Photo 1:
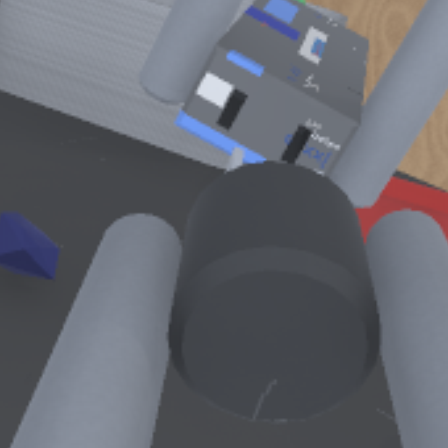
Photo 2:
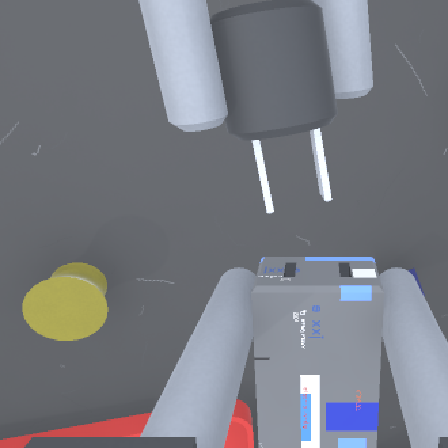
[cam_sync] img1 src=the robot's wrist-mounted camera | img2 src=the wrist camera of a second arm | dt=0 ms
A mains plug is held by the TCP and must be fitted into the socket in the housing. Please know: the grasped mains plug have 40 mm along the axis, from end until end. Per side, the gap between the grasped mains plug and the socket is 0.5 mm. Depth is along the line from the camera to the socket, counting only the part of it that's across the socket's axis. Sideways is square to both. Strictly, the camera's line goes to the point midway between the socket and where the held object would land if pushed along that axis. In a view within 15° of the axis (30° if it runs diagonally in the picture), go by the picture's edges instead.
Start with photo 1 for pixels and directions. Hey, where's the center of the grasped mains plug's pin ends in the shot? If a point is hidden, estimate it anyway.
(272, 175)
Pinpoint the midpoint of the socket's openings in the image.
(264, 127)
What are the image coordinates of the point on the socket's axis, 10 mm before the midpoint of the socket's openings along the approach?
(254, 147)
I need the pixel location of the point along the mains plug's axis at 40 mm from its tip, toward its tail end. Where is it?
(274, 346)
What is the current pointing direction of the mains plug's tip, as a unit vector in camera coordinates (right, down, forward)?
[-0.01, -0.32, 0.95]
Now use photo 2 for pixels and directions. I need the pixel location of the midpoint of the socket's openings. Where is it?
(317, 269)
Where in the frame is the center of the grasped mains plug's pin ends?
(298, 203)
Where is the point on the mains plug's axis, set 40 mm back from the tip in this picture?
(262, 12)
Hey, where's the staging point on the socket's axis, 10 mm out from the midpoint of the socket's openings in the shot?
(317, 229)
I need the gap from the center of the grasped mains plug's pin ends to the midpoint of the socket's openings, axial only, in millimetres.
16.0 mm
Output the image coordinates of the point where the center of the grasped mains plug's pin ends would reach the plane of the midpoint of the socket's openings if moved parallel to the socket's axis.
(299, 269)
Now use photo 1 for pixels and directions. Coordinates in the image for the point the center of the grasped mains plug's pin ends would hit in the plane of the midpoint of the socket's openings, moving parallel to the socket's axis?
(285, 140)
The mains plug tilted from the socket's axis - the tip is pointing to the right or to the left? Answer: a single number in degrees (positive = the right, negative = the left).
-9
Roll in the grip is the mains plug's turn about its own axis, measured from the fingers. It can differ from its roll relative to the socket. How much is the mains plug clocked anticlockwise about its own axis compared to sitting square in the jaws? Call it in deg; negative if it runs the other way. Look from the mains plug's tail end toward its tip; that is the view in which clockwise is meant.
-18
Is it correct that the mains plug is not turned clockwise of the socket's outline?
Yes
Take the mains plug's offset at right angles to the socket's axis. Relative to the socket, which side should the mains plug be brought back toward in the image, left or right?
Left
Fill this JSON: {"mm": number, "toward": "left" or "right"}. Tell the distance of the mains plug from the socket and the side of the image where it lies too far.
{"mm": 4.2, "toward": "right"}
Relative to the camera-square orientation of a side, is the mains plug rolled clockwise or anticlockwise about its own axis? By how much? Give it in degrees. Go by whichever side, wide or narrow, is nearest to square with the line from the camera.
clockwise, 18 degrees
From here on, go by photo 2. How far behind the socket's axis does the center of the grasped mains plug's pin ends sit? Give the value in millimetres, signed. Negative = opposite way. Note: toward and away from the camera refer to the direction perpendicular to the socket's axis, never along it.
0.3
